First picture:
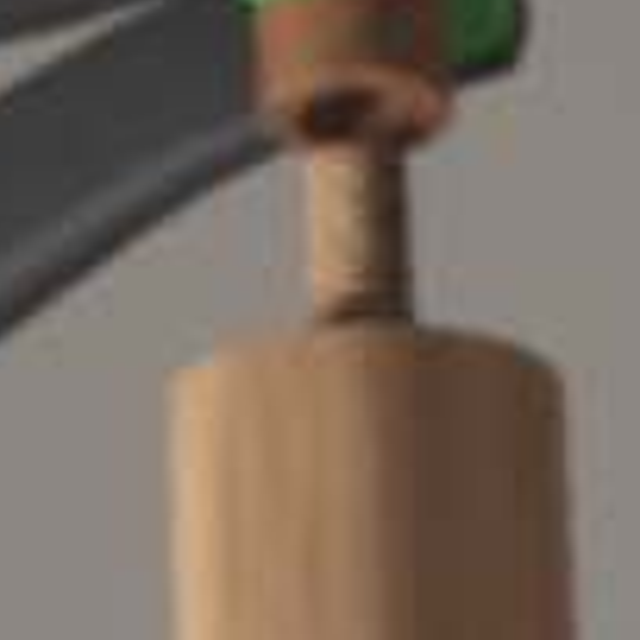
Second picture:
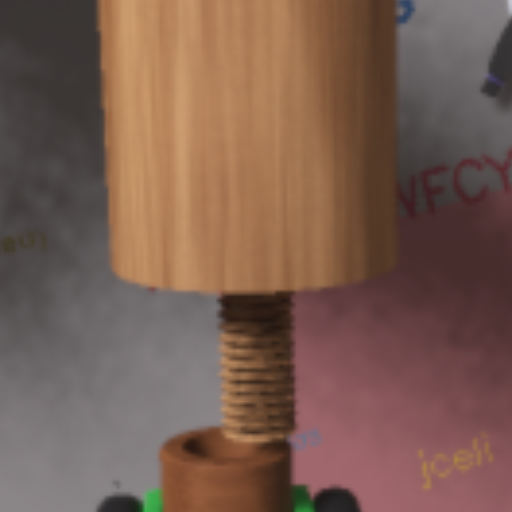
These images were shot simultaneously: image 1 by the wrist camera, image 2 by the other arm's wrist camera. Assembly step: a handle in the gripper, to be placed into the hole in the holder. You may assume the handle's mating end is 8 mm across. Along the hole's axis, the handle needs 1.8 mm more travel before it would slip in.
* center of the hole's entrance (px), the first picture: (358, 119)
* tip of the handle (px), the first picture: (356, 167)
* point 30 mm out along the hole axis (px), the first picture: (375, 519)
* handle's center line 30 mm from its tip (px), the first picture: (373, 561)
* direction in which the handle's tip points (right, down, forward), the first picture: [-0.04, -0.98, 0.18]
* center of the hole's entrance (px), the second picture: (225, 444)
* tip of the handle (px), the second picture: (259, 432)
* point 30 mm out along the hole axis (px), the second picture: (215, 157)
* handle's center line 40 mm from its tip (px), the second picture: (248, 34)
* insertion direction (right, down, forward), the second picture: [0.02, 0.94, 0.35]
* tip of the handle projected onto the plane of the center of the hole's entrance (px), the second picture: (259, 448)
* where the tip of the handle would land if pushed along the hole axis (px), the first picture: (355, 145)
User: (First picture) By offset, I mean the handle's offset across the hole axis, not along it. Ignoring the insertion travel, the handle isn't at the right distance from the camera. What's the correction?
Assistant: Bring it closer to the camera.
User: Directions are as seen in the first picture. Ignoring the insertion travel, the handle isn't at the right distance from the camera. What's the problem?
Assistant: It's too far from the camera.
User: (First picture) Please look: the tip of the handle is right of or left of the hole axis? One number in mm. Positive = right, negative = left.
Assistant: 0
